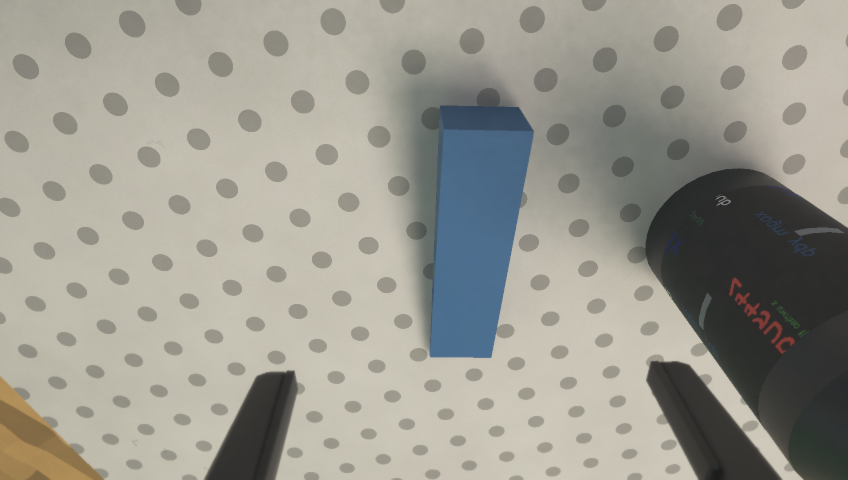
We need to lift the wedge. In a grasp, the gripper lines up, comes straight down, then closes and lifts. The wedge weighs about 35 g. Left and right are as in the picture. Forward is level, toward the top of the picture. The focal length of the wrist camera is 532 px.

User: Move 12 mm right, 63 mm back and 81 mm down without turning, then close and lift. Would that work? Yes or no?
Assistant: No

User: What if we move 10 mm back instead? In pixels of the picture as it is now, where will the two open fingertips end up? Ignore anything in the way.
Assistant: [302, 413] and [637, 404]

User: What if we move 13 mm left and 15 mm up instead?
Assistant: [205, 439] and [604, 428]

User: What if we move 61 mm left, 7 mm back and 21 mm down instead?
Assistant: [62, 341] and [358, 333]

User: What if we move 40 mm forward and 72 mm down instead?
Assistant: [328, 89] and [579, 84]

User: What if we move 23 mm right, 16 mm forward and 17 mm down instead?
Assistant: [408, 264] and [738, 256]

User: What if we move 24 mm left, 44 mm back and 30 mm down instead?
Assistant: [252, 417] and [495, 411]

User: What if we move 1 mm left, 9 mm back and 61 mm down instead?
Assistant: [333, 257] and [562, 251]
